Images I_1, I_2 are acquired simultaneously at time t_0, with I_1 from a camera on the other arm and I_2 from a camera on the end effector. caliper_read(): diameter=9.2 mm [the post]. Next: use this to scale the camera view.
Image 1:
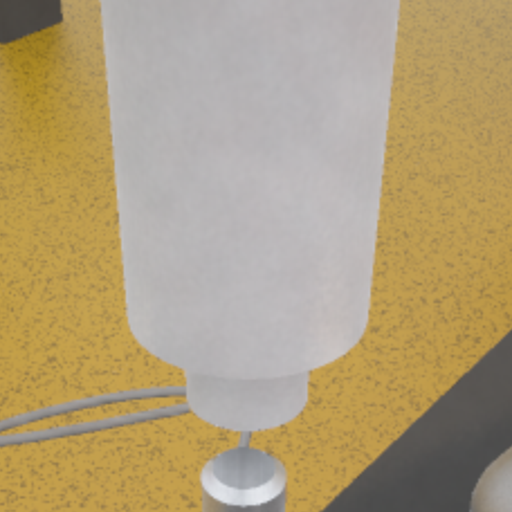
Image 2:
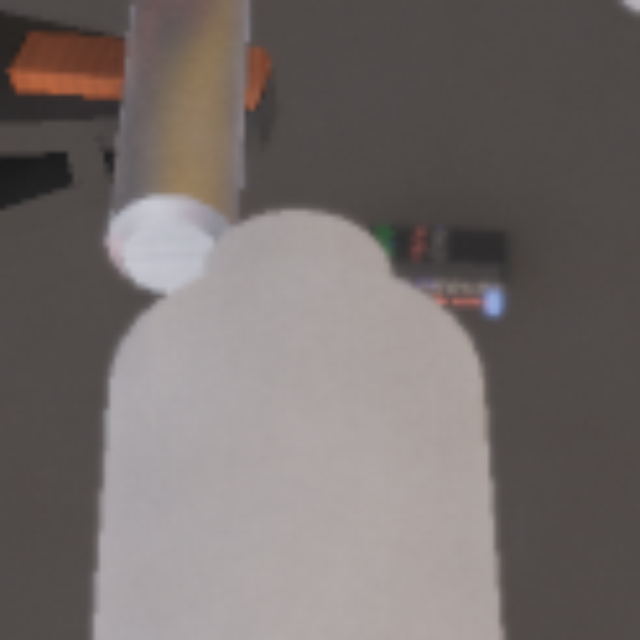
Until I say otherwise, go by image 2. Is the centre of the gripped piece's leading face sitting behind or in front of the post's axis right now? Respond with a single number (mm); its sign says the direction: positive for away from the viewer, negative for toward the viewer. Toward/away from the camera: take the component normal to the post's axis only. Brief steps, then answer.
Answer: Image 2: leading end at (296, 281), post at (171, 257)
Image 1: leading end at (246, 396), post at (243, 467)
Let g be the gap along the axis, d the offset away from image 2's camera, and s the offset to the right in image 2
s ≈ 8.8 mm
In image 2 it looks 0.8 mm out along the axis: 0.68 g + 0.73 d - 0.03 s = 0.8
In image 1 it looks 0.3 mm across the axis (right is positive): 0.99 d + 0.17 s = 0.3
Solving: g = 2.9 mm, d = -1.2 mm
Answer: -1.2
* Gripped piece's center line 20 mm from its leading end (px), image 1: (248, 230)
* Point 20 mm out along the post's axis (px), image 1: (243, 306)
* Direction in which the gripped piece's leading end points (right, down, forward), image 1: [0.00, 0.76, 0.65]
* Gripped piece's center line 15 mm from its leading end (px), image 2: (296, 443)
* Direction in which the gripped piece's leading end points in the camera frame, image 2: [-0.01, -0.81, 0.59]
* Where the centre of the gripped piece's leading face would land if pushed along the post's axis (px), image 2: (297, 253)
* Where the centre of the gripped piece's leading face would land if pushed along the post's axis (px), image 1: (246, 415)
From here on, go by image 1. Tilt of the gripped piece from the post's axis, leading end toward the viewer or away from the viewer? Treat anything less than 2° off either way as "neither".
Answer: neither
